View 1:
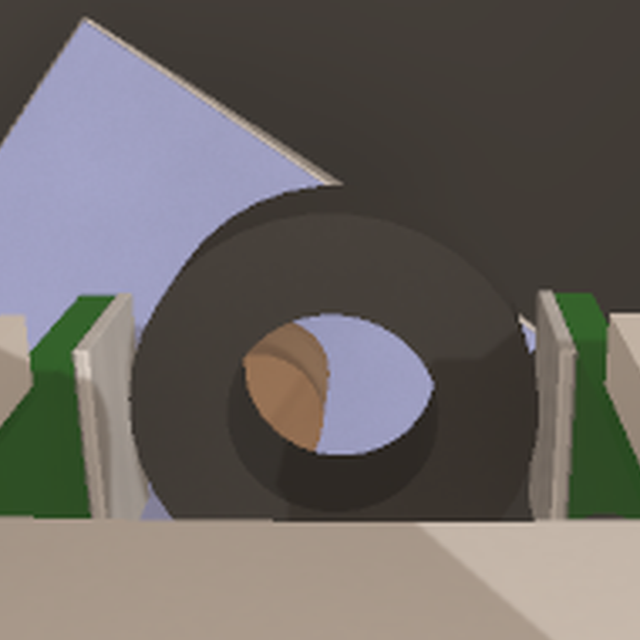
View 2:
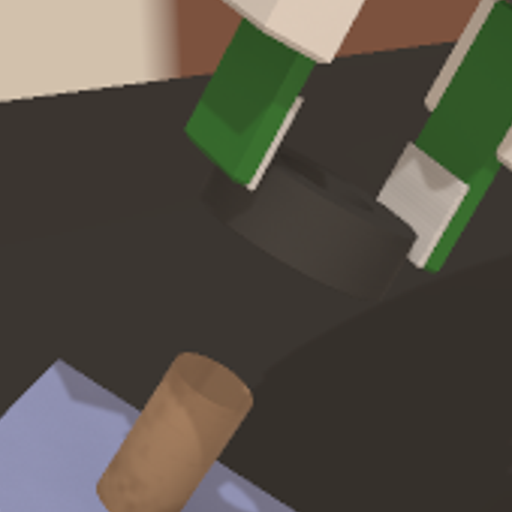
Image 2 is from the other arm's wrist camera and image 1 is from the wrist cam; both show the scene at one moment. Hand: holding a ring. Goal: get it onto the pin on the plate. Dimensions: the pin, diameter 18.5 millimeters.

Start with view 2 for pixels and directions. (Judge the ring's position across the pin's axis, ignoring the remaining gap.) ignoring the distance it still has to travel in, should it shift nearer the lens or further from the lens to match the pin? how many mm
further from the lens, 19.2 mm

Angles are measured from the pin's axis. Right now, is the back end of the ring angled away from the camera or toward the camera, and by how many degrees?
Away from the camera, 9 degrees

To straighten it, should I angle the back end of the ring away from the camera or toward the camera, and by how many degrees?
Toward the camera, 9 degrees

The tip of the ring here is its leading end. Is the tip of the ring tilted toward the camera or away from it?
toward

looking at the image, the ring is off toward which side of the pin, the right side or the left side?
the left side

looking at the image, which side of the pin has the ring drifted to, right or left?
left

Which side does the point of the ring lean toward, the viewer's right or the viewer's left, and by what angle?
The viewer's right, 4°

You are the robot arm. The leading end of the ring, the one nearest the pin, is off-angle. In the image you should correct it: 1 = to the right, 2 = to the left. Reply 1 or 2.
2

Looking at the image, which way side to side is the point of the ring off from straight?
Right
